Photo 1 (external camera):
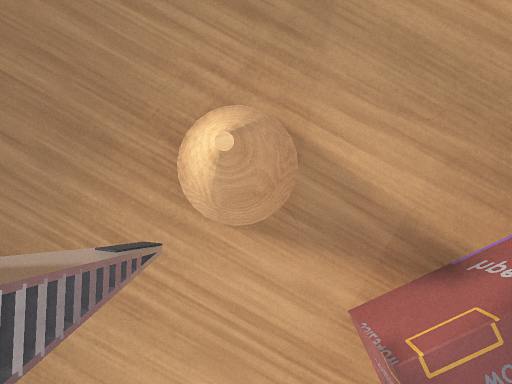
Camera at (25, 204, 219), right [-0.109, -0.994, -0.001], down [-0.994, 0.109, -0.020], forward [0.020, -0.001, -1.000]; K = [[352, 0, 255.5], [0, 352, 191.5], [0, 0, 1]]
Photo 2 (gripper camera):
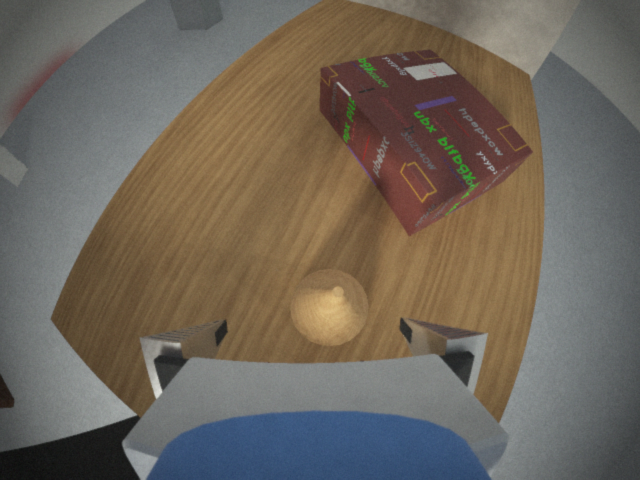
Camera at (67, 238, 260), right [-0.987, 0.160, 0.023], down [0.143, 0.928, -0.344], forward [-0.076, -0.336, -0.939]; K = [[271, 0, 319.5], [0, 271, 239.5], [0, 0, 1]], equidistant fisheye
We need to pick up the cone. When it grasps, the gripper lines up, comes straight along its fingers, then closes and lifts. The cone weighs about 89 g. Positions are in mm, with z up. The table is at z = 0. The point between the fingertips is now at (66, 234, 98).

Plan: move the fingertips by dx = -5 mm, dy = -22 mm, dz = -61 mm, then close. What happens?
It's held firmly, and lifts cleanly.

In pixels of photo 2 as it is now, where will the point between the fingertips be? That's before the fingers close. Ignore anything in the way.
(314, 302)

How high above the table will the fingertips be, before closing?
38 mm

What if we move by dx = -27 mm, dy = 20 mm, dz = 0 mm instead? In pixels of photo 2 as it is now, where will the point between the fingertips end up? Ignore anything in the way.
(364, 352)

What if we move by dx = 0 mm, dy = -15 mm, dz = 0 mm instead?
(309, 303)

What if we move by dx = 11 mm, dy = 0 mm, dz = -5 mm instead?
(295, 330)

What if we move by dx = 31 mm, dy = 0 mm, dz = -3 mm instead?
(262, 334)
